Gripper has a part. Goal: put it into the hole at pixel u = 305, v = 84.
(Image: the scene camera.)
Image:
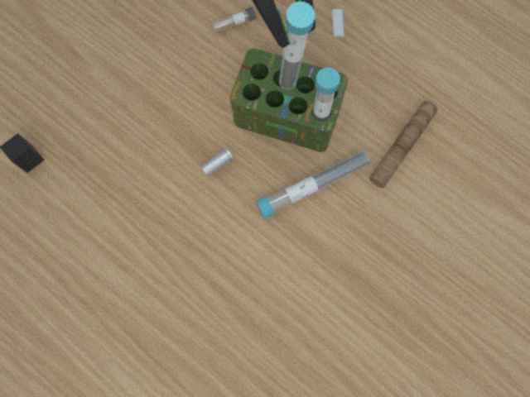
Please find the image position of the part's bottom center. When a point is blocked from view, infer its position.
[287, 81]

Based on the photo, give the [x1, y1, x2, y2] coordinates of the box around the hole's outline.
[295, 76, 314, 93]

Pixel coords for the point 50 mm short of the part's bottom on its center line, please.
[292, 55]

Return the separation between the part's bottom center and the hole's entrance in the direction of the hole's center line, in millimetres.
25 mm

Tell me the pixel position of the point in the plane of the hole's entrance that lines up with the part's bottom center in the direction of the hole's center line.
[287, 95]

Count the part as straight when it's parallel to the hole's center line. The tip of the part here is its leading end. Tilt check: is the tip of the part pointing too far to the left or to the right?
left

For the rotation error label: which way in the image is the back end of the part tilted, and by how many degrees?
Right, 3°

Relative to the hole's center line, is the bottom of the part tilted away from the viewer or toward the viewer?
Away

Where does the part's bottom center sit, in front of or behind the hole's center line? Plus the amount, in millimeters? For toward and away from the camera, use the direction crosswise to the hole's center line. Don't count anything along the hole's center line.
In front, 12 mm
